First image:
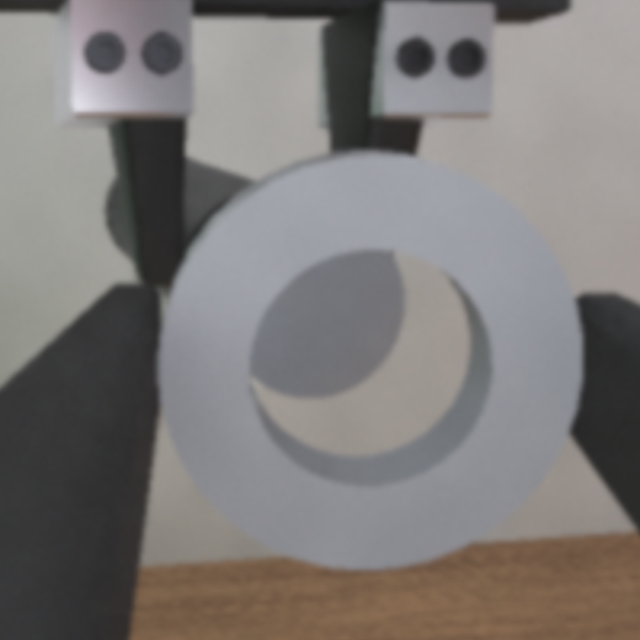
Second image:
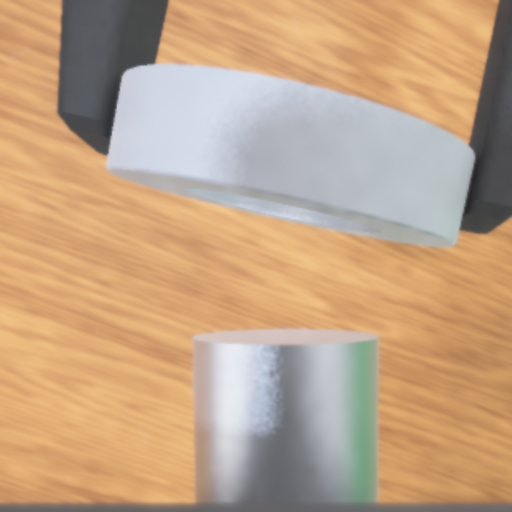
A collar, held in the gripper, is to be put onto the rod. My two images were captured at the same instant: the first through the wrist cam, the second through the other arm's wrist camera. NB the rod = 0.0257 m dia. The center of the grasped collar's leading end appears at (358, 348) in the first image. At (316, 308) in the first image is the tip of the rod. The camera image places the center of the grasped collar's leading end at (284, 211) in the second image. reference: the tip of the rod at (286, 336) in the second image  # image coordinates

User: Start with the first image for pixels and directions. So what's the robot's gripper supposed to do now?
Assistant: Swing the collar's rear end 12° right, pivoting on its leading end. Move the collar 1.9 mm toward the top of the picture. Then slide it straight on.
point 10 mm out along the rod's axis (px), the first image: (338, 322)
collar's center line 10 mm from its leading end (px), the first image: (368, 366)
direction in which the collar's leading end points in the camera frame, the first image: [-0.01, -0.21, 0.98]
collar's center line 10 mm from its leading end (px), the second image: (298, 140)
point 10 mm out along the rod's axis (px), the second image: (286, 263)
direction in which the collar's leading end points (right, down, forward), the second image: [-0.21, 0.98, 0.08]
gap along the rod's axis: 17.2 mm
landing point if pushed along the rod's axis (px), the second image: (285, 334)
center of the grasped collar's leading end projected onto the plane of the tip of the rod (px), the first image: (318, 321)
